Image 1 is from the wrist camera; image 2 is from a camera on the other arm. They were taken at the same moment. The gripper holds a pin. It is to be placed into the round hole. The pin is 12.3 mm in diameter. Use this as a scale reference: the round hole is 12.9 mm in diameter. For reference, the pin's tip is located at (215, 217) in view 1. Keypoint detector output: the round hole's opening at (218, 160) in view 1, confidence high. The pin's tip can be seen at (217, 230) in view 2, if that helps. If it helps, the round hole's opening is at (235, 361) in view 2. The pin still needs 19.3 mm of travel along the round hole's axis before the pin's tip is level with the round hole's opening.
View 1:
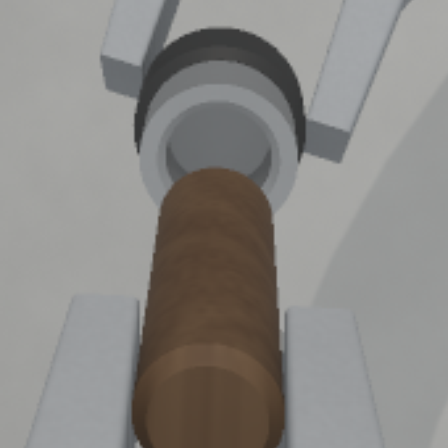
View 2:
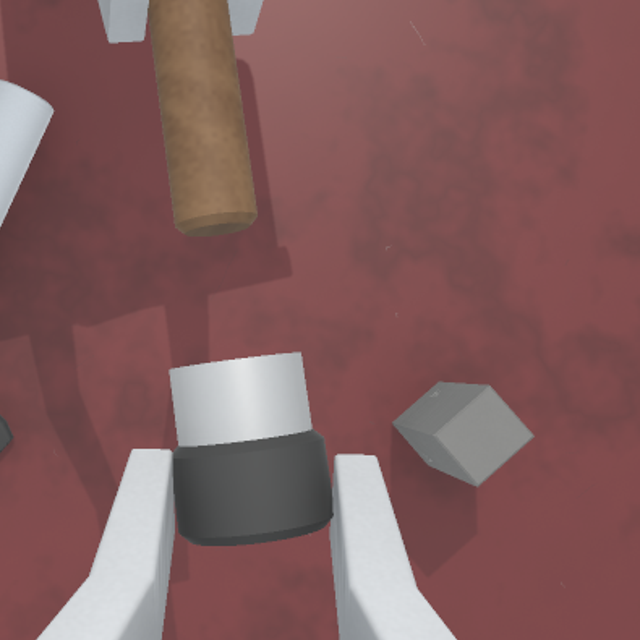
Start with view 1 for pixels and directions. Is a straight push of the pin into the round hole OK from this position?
Yes. It's lined up and straight, so slide it straight in.
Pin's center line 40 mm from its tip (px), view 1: (208, 391)
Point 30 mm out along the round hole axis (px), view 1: (214, 255)
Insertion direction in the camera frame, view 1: [0.09, -0.20, 0.98]
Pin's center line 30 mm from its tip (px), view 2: (191, 36)
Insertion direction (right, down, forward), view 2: [0.13, 0.98, -0.14]
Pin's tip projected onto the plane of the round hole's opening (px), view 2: (235, 361)
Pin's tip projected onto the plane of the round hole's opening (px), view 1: (218, 160)
